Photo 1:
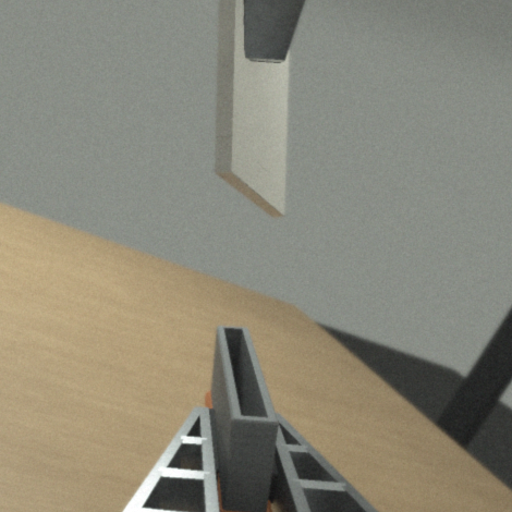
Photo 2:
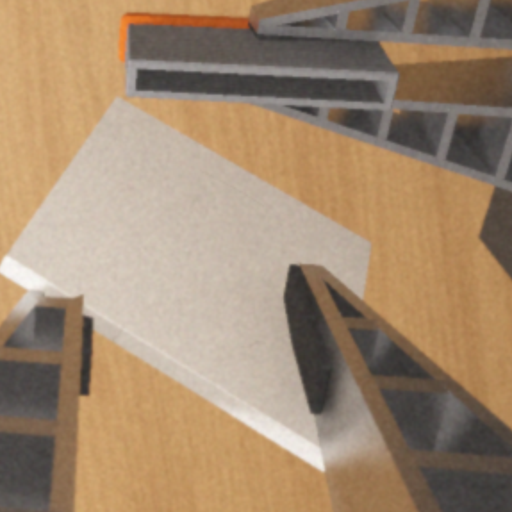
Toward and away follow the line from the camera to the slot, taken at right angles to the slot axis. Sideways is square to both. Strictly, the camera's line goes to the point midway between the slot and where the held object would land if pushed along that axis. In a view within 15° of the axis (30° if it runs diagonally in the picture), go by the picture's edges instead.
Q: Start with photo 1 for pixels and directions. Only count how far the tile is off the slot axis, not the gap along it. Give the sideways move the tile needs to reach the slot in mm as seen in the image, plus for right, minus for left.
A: +1 mm
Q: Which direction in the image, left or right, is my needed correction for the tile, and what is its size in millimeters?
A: Right, 1 mm
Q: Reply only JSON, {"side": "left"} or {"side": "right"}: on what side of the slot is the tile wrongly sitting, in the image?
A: {"side": "left"}
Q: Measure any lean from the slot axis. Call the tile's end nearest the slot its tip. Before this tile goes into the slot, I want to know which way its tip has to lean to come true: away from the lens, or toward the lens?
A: Away from the lens
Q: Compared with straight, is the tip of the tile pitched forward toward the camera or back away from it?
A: The tip is pitched forward toward the camera.
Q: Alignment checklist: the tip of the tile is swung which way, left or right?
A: right
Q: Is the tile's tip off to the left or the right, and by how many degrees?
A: The right, 5°
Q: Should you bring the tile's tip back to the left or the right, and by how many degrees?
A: The left, 5°
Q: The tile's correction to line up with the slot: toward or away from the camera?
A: Toward
